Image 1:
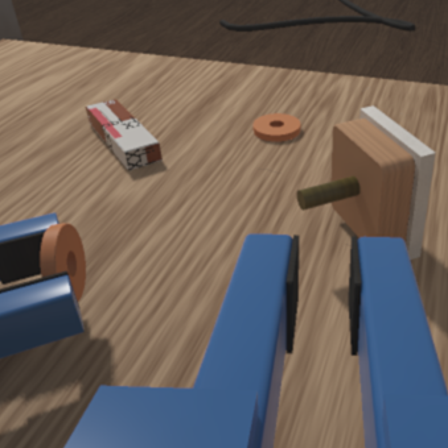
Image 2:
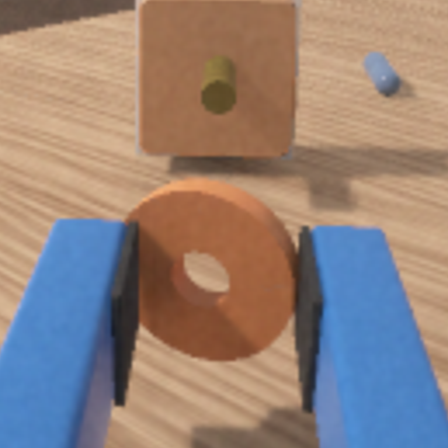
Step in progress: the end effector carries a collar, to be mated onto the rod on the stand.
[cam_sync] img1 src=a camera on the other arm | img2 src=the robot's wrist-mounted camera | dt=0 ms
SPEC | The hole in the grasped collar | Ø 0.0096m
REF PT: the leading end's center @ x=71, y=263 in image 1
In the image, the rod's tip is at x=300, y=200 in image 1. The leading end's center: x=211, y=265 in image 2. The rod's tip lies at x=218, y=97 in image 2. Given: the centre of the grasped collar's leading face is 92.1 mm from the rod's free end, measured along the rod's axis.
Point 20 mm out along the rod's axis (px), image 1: x=256, y=212
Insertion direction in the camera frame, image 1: [0.89, -0.25, 0.37]
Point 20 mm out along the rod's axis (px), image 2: x=217, y=121
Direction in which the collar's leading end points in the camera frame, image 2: [0.35, -0.37, 0.86]
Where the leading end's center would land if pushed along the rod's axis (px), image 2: x=218, y=100
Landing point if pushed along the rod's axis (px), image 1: x=300, y=201

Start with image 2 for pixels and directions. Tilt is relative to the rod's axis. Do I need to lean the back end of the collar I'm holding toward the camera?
Yes.

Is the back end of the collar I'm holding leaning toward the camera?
No.

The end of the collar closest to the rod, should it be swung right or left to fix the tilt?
It should be swung left.

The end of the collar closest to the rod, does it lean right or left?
It leans right.
